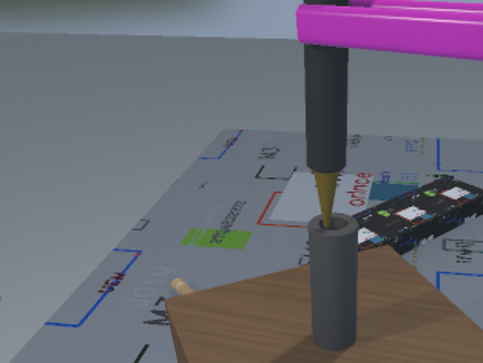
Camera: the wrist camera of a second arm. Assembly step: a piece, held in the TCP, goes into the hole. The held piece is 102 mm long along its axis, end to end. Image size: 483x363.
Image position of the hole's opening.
[333, 223]

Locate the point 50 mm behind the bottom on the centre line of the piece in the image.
[326, 101]

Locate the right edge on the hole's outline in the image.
[347, 223]

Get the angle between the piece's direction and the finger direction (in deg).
88 deg

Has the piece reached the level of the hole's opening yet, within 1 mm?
yes

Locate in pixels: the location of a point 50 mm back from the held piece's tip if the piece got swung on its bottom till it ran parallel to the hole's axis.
[324, 102]

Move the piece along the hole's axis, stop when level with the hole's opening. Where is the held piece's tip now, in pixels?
[326, 227]

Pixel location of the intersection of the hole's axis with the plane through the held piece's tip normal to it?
[333, 223]

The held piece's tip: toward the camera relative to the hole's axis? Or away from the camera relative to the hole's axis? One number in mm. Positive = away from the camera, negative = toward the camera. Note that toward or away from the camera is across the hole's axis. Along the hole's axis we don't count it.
-3.1

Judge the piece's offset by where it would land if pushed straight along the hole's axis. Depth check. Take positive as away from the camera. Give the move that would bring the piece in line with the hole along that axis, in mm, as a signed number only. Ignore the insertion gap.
+3.1
